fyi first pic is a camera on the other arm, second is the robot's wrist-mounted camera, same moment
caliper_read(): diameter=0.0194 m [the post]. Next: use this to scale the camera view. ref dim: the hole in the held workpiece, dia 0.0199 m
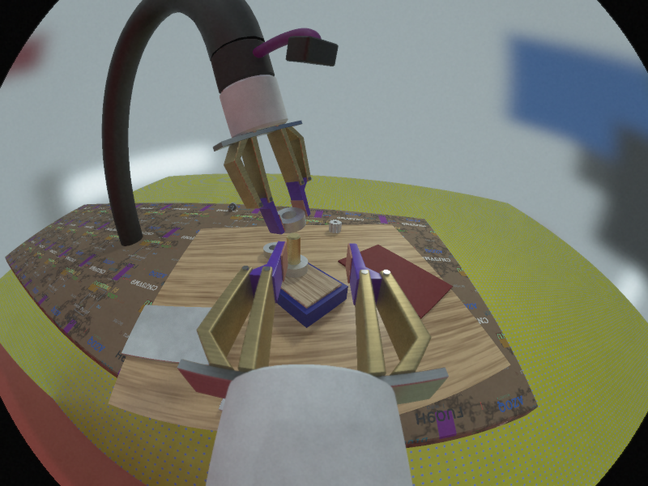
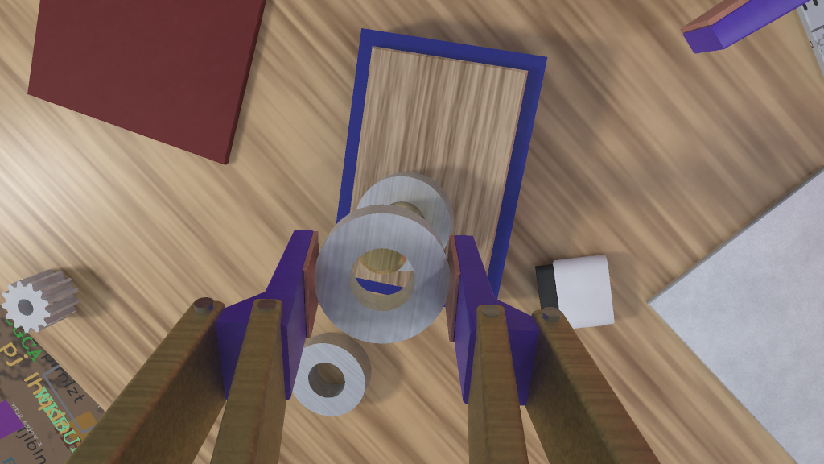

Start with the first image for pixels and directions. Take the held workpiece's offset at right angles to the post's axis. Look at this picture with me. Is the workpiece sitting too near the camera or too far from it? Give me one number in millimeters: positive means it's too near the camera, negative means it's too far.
+2.9 mm
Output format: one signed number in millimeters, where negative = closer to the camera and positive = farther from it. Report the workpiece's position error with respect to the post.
-2.9
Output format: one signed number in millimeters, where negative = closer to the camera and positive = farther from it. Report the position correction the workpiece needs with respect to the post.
2.9
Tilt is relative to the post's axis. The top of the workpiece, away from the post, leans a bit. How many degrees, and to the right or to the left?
7° to the left
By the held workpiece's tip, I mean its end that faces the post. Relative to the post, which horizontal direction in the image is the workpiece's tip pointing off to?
Right
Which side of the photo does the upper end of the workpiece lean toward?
The left.
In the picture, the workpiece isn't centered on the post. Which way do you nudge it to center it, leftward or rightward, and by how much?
Rightward, 3.6 mm
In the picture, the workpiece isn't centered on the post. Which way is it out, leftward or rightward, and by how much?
Leftward, 3.6 mm
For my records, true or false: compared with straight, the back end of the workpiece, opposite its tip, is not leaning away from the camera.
True
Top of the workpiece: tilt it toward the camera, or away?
Away
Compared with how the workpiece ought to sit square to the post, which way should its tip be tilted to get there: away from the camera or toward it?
Toward it
